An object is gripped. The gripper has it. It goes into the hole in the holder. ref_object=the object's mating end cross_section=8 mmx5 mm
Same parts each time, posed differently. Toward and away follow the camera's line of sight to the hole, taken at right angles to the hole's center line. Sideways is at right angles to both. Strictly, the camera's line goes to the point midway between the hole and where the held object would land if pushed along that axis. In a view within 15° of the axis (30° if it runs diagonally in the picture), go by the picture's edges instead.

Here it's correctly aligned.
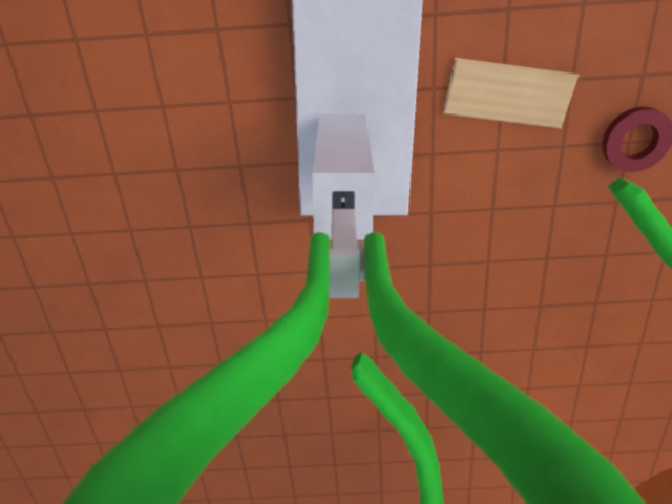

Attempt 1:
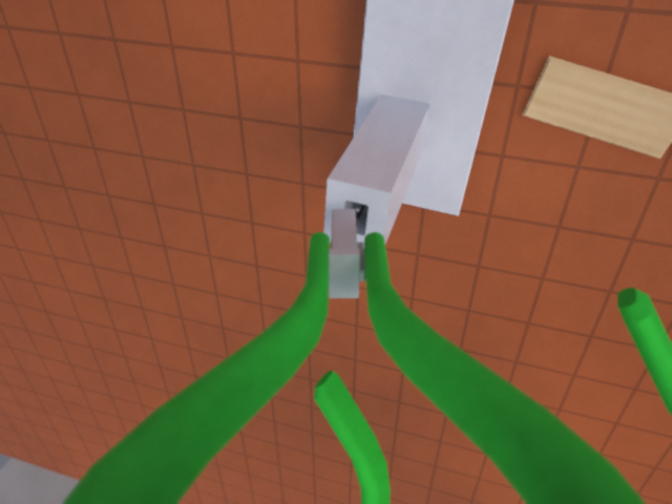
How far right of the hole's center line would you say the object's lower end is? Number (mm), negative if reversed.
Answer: -1.6
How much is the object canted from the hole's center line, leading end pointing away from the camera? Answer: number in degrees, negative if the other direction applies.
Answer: 14
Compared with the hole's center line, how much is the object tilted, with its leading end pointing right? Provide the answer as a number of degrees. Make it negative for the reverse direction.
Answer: -13
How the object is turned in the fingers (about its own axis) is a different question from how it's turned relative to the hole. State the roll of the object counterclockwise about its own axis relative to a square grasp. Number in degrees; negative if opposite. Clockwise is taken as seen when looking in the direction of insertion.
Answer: 0
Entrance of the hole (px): x=355, y=218
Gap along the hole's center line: 2.7 mm

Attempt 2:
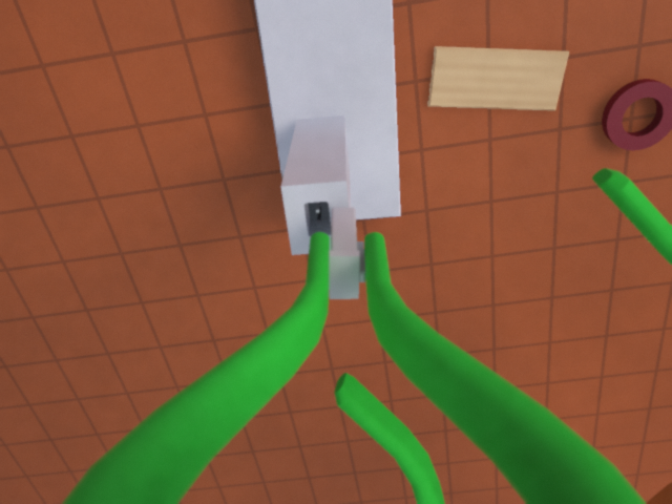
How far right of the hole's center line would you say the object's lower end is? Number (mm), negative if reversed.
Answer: 5.5
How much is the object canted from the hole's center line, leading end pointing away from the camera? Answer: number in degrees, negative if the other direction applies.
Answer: -1
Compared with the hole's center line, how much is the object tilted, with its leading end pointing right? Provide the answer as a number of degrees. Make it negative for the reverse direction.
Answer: 0
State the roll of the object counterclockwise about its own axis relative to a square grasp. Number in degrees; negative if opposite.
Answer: 0
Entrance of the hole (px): x=318, y=219
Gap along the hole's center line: 1.2 mm

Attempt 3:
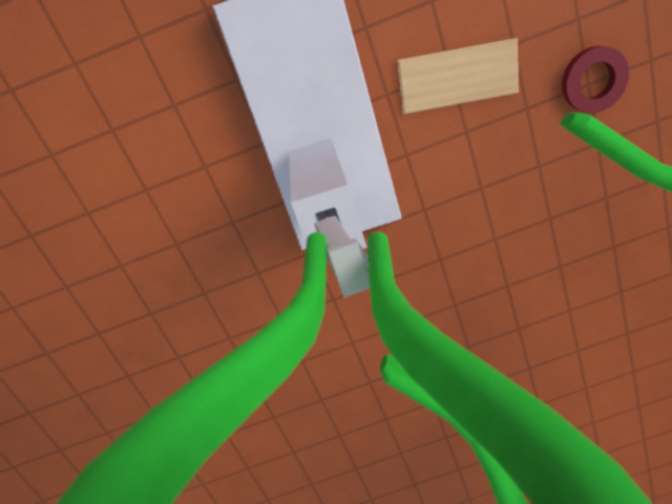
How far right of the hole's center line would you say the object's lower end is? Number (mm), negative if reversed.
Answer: -0.5
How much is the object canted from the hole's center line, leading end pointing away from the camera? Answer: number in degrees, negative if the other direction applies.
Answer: 4
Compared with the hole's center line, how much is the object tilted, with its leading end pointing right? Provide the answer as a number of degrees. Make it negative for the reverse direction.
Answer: -7
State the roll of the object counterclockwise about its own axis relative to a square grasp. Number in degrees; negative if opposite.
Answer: 17
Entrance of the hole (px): x=329, y=225
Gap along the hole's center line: 11.8 mm

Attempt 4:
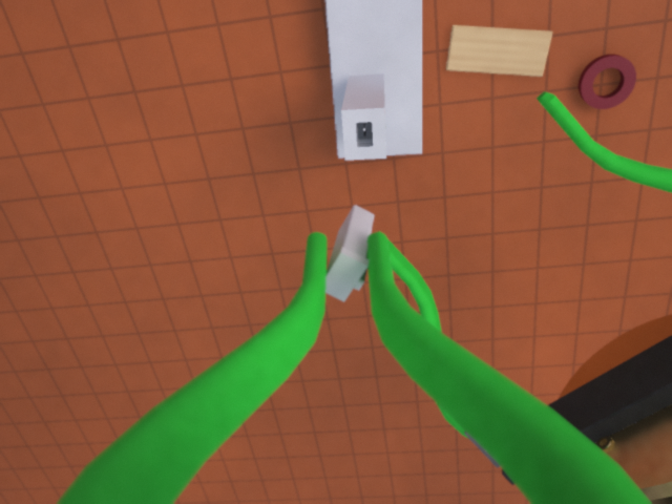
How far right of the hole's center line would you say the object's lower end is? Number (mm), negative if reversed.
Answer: -0.3
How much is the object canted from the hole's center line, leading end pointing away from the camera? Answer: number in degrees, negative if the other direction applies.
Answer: -1
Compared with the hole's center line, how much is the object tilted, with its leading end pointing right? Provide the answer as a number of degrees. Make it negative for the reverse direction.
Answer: 5
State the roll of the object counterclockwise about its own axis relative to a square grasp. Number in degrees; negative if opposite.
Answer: -27
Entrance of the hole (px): x=364, y=134
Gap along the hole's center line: 67.2 mm
